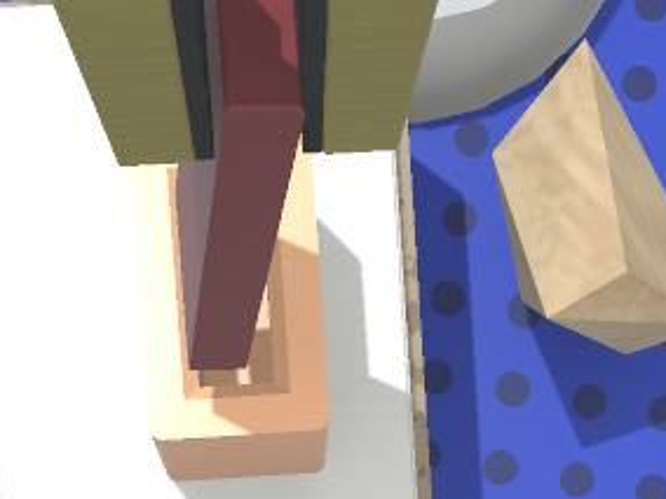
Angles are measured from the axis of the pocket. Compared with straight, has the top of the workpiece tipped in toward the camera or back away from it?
It has tipped 6 degrees back away from the camera.
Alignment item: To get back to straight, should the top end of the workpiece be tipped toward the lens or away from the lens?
The top end should be tipped 6° toward the lens.
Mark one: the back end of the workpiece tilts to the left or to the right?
right
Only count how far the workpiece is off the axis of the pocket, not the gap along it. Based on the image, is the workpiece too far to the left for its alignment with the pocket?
Yes
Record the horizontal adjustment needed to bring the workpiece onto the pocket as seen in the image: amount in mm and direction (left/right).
2.3 mm right
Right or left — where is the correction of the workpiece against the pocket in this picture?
Right
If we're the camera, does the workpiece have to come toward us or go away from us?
away from us
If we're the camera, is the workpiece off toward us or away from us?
toward us
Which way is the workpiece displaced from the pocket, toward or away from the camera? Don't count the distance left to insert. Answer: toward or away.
toward
